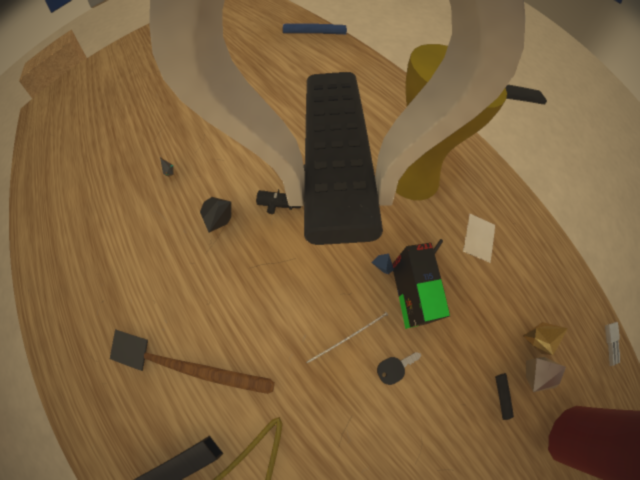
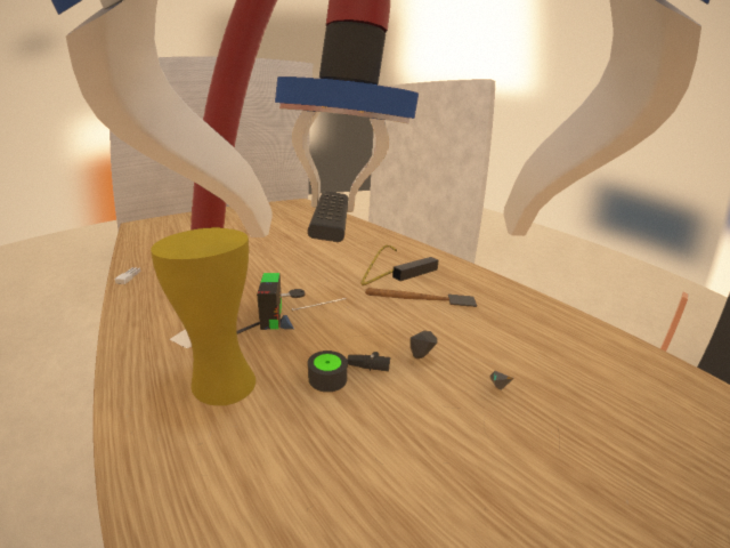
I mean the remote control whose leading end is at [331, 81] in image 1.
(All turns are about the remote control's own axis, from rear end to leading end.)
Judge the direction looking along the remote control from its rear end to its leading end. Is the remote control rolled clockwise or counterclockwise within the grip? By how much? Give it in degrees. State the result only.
2° counterclockwise
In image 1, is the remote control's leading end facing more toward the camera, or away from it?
away
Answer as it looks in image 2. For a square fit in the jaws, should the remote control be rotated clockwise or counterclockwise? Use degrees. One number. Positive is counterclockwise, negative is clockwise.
2
